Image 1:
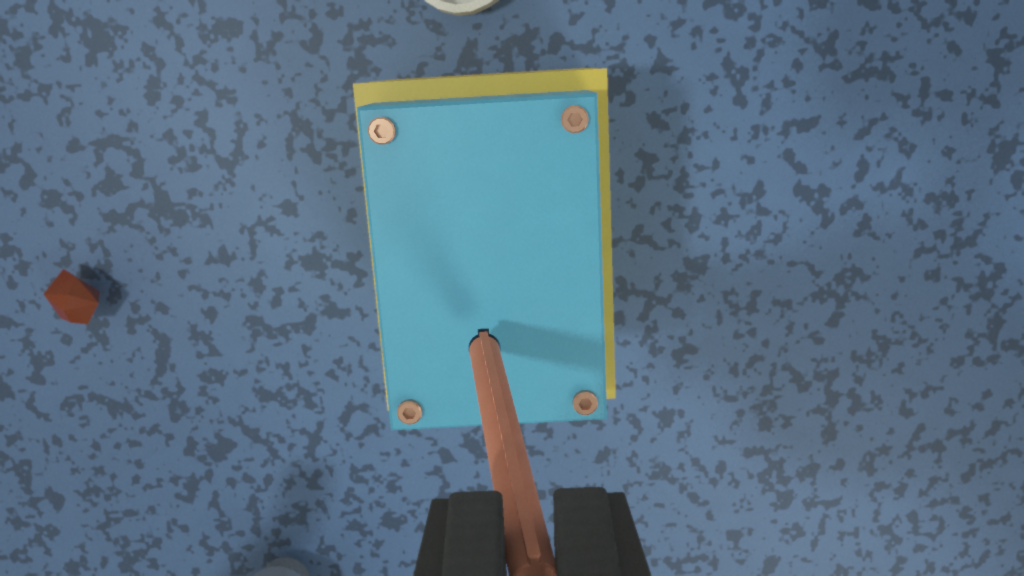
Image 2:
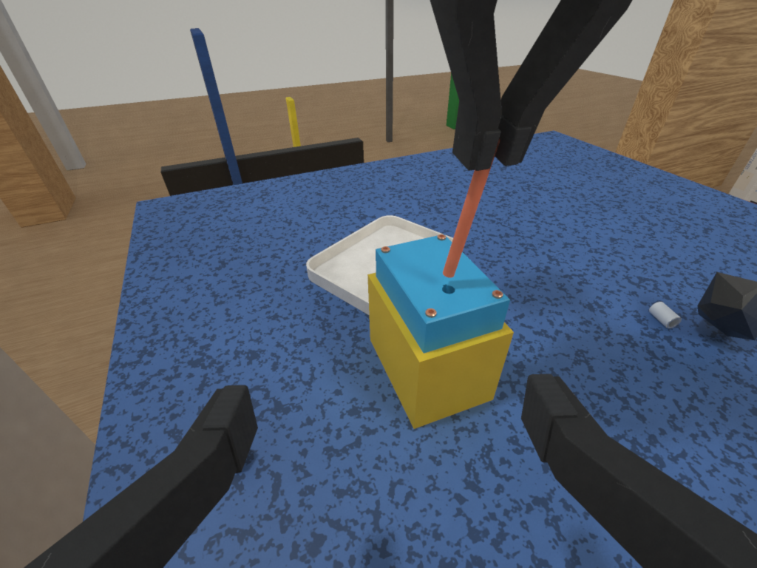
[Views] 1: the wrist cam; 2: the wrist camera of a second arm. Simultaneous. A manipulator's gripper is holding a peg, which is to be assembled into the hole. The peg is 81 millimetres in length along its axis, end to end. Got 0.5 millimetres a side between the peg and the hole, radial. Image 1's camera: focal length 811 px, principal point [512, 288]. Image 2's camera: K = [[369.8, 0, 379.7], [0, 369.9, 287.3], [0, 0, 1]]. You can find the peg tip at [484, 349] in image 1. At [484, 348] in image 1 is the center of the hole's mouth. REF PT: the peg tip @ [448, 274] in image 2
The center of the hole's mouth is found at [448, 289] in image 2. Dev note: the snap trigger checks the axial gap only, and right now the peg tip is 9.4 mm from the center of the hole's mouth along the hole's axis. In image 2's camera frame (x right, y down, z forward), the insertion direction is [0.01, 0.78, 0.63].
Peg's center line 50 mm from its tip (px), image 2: [472, 198]
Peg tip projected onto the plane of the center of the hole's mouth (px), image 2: [446, 286]
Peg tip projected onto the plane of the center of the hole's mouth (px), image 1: [485, 336]
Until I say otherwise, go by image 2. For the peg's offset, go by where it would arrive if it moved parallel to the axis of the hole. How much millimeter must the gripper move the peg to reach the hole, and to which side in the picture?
1 mm to the right
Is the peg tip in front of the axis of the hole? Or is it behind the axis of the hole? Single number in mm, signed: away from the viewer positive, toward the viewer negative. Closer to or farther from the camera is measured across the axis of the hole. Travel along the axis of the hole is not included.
3
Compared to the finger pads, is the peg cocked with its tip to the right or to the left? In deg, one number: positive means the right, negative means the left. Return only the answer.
-7
